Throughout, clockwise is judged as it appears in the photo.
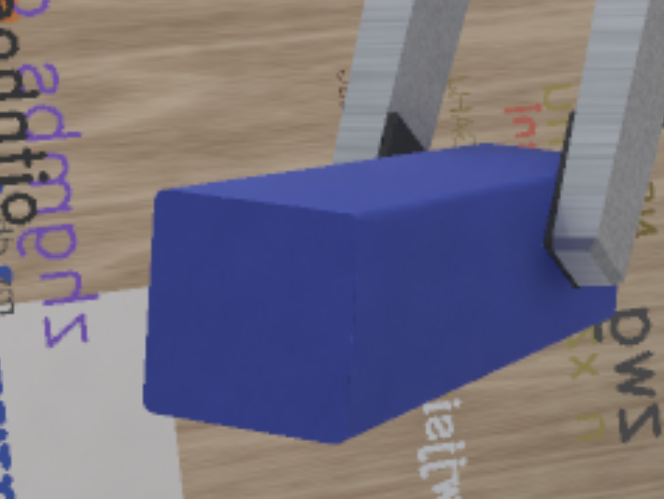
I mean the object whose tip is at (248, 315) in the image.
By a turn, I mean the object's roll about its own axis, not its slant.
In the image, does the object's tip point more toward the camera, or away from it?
toward
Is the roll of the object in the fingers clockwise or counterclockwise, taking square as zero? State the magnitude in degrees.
6° clockwise
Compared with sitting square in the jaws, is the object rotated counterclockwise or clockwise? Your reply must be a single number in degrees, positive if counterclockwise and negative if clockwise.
-6
